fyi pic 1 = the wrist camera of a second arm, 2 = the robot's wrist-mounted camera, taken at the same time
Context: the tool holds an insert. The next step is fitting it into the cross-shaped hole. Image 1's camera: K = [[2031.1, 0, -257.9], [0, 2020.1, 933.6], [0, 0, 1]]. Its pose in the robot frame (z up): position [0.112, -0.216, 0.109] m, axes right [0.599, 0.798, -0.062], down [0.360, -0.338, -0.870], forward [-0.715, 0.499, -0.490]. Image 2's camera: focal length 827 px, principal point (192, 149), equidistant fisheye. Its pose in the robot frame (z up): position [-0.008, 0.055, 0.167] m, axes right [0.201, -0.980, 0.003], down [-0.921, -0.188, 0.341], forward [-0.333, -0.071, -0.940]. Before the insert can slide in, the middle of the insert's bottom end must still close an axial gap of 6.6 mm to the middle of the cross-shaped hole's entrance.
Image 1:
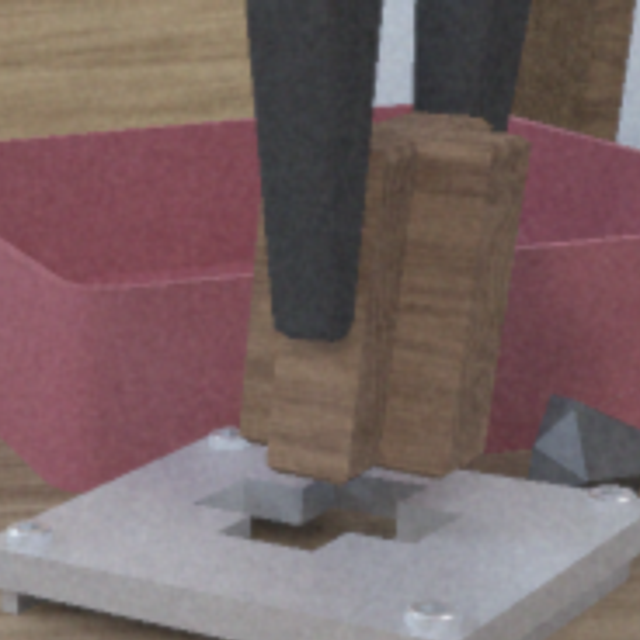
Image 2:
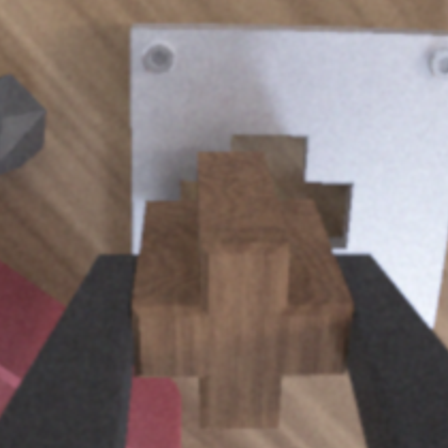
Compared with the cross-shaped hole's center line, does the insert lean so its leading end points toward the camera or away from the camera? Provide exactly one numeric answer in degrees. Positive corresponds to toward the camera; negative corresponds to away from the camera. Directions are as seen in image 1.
-1

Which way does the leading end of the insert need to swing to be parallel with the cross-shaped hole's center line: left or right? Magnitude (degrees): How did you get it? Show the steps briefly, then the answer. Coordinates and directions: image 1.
Leading end at (357, 452)
30 mm back along its center line: (383, 246)
If it were straight, that would be at (376, 245)
The difference has a component of 7.2 px right
At about 7.35 px/mm, that's 7.2 / 7.35 = 1.0 mm
Its rear end leans asin(1.0 / 30) = 2° that way, so its leading end points left
=> 2° right

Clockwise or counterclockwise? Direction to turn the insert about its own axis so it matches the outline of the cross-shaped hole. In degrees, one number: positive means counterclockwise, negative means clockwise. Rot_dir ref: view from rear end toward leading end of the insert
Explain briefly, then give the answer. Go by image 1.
Across its leading end, its midline runs from (265, 434) to (455, 470)
Matched to the cross-shaped hole, that would run from (266, 434) to (454, 471)
So it's rolled about 1° counterclockwise
=> -1

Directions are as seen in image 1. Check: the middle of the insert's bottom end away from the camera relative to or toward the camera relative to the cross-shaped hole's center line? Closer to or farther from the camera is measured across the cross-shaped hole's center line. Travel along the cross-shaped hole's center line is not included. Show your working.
Image 1: leading end at (357, 452), cross-shaped hole at (325, 509)
Image 2: leading end at (228, 227), cross-shaped hole at (266, 216)
Let g be the gap along the axis, d the offset away from image 1's camera, and s the offset to the right in image 1
s ≈ 4.0 mm
In image 1 it looks 8.5 mm out along the axis: 0.95 g + 0.31 d = 8.5
In image 2 it looks -7.8 mm across the axis (right is positive): -0.97 d - 0.23 s = -7.8
Solving: g = 6.6 mm, d = 7.1 mm
=> away

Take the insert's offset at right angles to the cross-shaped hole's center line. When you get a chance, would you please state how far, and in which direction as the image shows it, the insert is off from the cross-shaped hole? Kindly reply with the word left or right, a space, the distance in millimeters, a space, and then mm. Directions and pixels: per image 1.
right 4.0 mm
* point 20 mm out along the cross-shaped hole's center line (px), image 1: (335, 374)
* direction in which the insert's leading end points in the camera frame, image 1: [0.04, 0.86, 0.51]
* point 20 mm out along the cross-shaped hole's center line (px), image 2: (275, 261)
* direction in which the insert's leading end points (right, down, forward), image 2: [-0.01, -0.30, 0.95]
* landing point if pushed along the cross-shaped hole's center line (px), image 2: (227, 214)
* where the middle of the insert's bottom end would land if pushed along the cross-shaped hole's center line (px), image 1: (354, 495)

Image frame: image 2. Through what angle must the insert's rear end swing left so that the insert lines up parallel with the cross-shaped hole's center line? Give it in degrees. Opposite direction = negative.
+1
